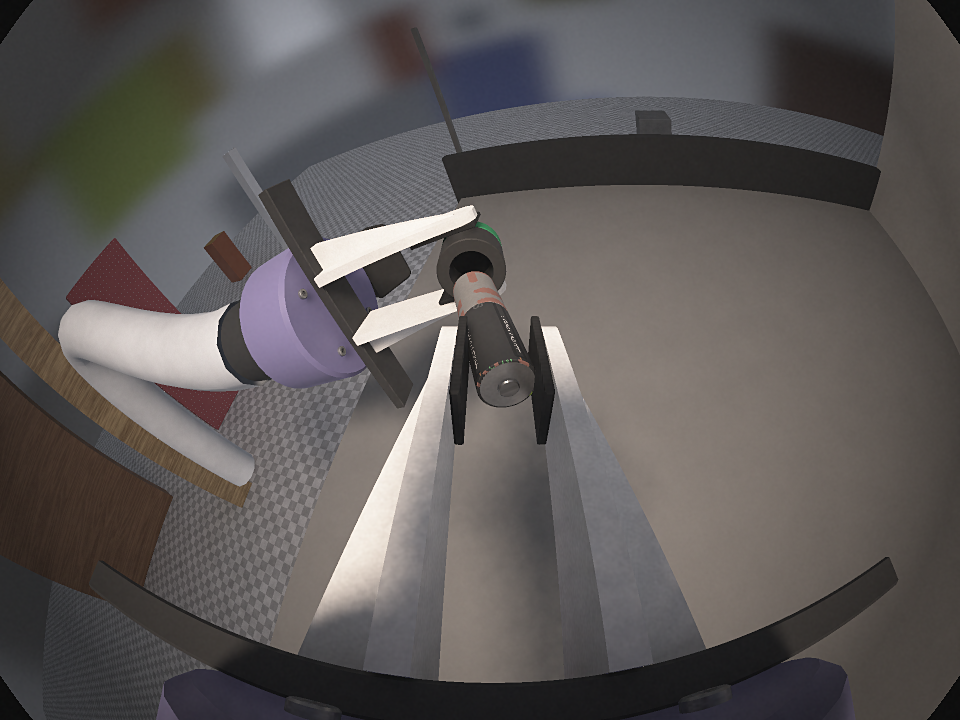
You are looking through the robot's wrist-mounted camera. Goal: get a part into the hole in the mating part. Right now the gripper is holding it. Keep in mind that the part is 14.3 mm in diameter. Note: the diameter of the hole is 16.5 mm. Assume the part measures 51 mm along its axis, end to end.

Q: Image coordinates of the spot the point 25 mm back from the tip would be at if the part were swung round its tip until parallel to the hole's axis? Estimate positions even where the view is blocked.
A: (473, 329)
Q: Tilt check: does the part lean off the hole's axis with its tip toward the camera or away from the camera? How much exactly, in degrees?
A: 0°
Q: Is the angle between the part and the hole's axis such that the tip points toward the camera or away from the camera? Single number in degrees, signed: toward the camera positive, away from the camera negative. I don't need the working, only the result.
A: 0
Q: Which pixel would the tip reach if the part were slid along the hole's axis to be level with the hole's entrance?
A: (473, 275)
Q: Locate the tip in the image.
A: (473, 290)
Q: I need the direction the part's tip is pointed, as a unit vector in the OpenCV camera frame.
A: [-0.17, -0.59, 0.79]
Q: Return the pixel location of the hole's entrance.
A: (471, 271)
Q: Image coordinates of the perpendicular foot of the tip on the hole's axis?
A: (471, 285)
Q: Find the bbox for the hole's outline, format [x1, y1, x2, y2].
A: [448, 250, 493, 291]
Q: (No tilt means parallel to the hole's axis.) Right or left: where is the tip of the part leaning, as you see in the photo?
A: left
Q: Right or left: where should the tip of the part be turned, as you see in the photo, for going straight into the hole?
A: right
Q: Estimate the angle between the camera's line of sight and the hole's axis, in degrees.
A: 23
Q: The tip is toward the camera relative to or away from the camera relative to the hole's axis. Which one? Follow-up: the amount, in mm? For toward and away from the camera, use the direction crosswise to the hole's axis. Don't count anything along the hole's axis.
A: 2 mm away
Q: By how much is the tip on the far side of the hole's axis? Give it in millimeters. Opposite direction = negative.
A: 2
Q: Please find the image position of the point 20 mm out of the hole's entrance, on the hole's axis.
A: (470, 296)
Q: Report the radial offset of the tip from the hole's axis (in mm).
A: 2
